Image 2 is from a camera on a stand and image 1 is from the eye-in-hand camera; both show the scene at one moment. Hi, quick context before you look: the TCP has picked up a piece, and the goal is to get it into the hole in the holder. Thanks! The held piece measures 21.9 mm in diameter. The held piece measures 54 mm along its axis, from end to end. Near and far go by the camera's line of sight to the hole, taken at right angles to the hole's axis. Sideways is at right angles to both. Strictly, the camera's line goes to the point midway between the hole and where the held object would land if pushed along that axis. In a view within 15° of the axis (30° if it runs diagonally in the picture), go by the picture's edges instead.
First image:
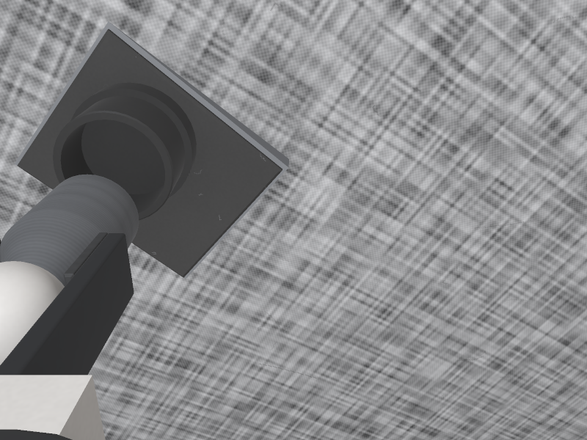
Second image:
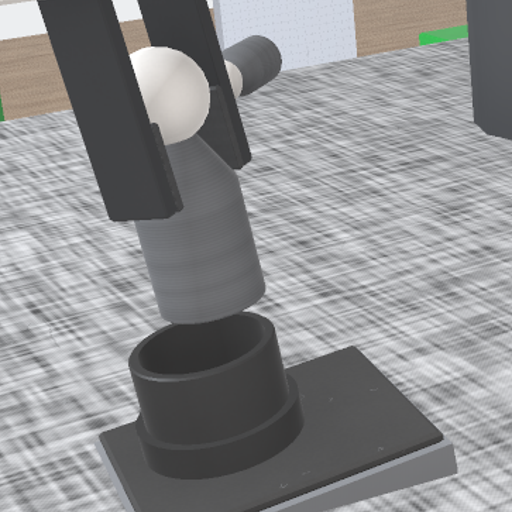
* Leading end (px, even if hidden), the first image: (94, 215)
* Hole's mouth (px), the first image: (113, 169)
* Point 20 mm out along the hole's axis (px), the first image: (85, 202)
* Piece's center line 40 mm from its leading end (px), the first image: (21, 305)
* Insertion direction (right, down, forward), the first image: [0.00, -0.46, 0.89]
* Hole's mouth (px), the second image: (201, 343)
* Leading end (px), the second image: (214, 302)
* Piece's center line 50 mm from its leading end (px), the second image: (150, 67)
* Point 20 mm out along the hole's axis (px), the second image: (179, 257)
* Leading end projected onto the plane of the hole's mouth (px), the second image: (225, 350)
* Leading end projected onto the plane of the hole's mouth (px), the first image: (109, 196)
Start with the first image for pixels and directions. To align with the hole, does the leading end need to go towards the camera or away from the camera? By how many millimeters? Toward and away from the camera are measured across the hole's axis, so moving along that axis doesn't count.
Towards, 7.2 mm
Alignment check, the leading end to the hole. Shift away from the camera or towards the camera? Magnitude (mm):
Towards, 7.2 mm
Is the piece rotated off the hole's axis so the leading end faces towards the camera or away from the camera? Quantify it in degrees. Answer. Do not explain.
Away, 3 degrees
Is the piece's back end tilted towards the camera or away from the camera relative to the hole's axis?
Towards
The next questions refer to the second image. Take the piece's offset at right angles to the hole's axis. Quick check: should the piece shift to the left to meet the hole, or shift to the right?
It should shift to the left.
